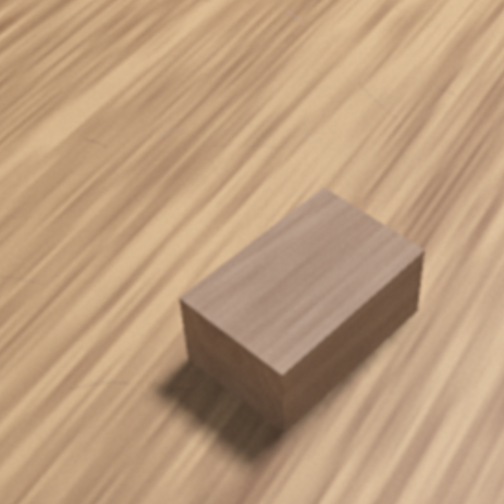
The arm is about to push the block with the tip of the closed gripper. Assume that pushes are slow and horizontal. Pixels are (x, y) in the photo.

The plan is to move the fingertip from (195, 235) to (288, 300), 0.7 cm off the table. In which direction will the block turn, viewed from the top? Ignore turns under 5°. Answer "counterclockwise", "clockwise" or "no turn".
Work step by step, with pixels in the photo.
In the photo, it goes mostly right.
The center of mass is at (305, 304). Projected to the push's height, it's at (305, 312).
The push's line passes through the center of mass.
Pushing right, through the center of mass, slides it with almost no turn.
Answer: no turn
